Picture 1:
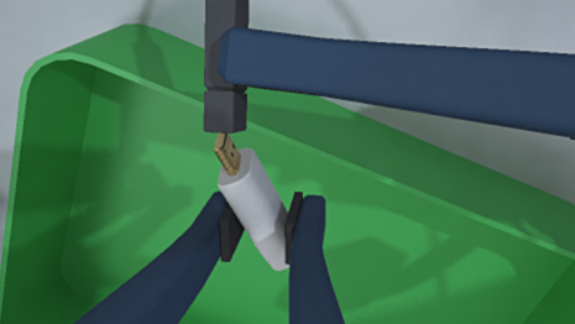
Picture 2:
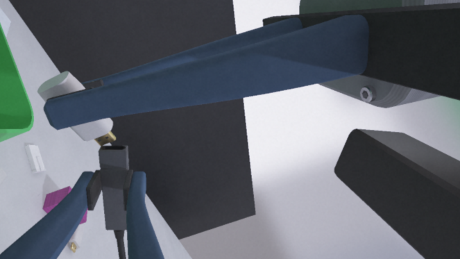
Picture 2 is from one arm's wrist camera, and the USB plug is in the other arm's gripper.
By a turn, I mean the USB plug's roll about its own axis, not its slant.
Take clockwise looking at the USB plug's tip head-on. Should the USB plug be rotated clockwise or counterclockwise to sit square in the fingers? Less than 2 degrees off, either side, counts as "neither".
Clockwise
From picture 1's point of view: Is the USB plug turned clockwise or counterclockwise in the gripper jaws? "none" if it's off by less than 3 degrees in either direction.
Counterclockwise
